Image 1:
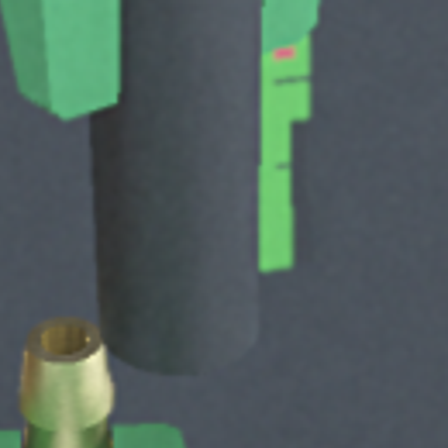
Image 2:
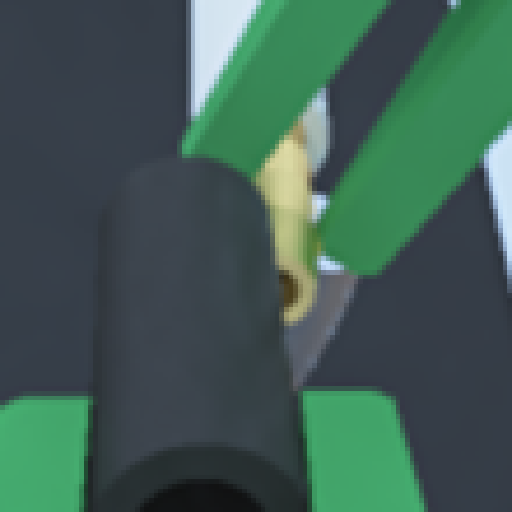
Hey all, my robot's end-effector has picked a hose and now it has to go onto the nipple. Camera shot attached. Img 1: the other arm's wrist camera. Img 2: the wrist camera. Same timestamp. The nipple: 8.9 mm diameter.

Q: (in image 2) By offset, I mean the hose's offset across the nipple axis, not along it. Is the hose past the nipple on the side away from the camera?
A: No
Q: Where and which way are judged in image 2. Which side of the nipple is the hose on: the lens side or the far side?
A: the lens side
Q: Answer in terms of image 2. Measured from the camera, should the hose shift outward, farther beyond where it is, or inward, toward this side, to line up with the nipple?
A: Outward
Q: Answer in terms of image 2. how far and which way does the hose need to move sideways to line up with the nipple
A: 7 mm right
